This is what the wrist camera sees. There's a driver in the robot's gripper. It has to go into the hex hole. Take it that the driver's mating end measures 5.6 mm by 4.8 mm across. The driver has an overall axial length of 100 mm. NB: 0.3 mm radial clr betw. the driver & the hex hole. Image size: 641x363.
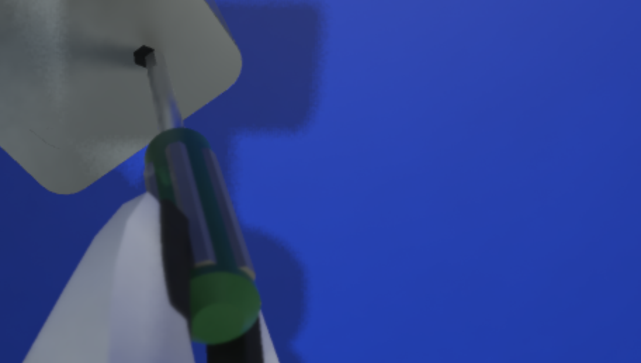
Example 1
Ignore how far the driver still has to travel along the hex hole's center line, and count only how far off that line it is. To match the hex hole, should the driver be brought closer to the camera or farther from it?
Closer
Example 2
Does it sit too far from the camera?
Yes.
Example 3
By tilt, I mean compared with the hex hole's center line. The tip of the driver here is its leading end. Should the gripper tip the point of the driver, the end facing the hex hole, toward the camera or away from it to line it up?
Toward the camera
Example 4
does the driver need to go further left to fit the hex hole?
yes
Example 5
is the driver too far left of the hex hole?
no
